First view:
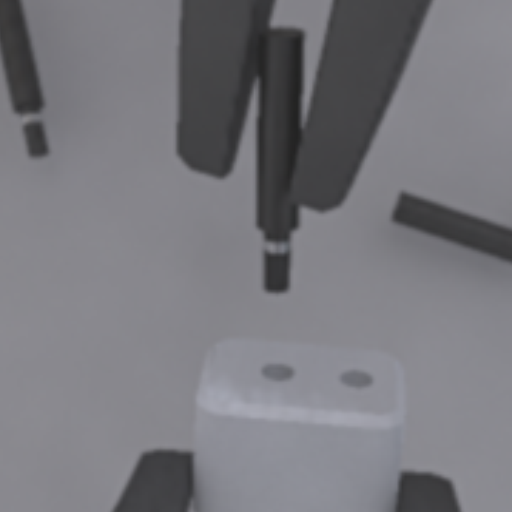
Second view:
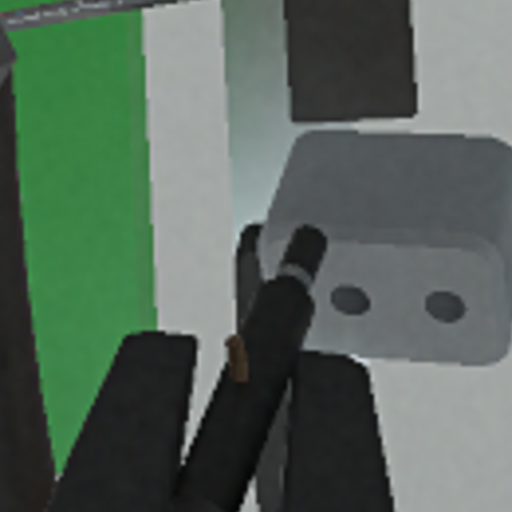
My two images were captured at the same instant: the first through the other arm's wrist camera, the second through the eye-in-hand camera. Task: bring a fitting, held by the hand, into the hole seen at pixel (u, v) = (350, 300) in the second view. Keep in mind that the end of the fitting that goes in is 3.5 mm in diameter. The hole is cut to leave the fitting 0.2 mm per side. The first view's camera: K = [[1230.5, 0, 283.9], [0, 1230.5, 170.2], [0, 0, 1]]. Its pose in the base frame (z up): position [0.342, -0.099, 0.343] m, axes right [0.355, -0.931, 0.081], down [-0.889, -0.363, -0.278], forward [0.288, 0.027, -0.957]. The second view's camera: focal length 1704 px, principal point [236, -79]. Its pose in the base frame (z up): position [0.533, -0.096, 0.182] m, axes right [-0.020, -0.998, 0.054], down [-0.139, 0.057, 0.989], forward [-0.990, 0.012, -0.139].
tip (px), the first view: [276, 287]
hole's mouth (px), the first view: [277, 372]
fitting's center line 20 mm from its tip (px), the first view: [279, 138]
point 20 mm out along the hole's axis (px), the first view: [288, 217]
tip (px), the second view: [310, 239]
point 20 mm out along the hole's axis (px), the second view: [305, 456]
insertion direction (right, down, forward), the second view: [0.25, -0.51, 0.82]
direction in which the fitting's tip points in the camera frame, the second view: [0.29, -0.50, 0.82]
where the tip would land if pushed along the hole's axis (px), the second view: [321, 203]
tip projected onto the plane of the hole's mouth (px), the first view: [274, 323]
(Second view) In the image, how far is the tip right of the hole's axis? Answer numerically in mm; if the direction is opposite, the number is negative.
-5
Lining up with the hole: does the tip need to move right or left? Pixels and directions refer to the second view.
right
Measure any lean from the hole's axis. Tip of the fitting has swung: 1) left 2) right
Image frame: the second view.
2
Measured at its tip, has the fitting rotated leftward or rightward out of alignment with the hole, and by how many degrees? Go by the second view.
Rightward, 2.5°
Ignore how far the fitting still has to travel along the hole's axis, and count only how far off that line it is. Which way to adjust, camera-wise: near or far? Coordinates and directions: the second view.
Far.
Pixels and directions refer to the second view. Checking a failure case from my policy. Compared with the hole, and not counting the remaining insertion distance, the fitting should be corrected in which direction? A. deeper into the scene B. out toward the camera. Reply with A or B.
A
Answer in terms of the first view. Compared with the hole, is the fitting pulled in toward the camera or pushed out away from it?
Pushed out
